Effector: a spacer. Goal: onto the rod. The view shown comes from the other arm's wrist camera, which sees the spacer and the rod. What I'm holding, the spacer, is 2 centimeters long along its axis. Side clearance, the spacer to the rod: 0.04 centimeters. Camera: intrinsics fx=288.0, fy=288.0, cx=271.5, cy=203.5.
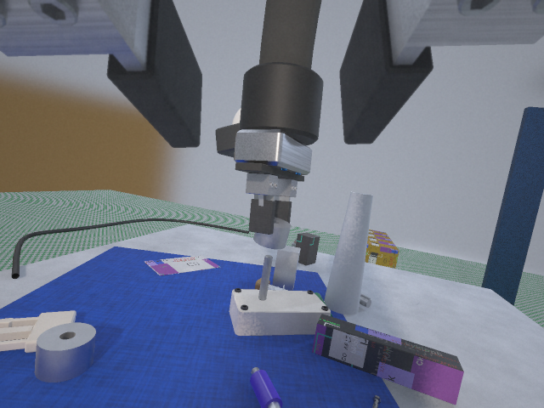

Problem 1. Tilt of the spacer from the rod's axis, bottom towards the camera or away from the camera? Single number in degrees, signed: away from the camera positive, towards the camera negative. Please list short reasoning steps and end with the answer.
If it were straight, the spacer would be seen about 76° from end-on
It's seen about 70° from end-on
Its top leans 76 - 70 = 6° towards the camera, so its bottom points away from the camera
So: +6
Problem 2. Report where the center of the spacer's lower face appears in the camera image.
(269, 242)
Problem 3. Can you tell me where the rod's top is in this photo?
(268, 255)
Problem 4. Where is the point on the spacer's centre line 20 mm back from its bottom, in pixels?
(274, 221)
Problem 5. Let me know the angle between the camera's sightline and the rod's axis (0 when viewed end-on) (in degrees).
74 degrees
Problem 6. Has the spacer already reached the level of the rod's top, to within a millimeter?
No
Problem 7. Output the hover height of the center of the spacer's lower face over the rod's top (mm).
12.9 mm
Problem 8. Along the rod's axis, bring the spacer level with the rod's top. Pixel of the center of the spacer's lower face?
(267, 255)
